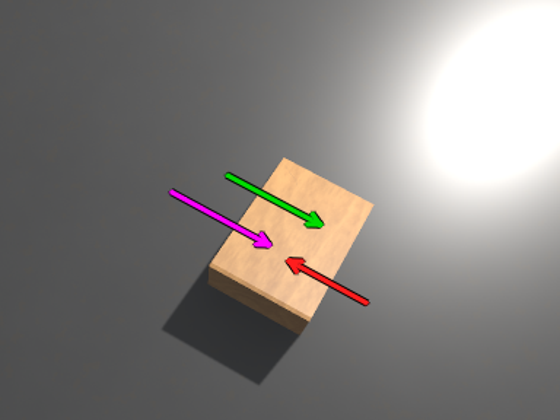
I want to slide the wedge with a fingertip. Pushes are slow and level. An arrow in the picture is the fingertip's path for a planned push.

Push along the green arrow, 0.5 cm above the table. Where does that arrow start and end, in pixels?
From [227, 175] to [320, 224]

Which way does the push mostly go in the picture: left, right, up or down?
right

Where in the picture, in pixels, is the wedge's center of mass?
[283, 255]

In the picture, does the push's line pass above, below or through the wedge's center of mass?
Above it

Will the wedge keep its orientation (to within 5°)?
No.
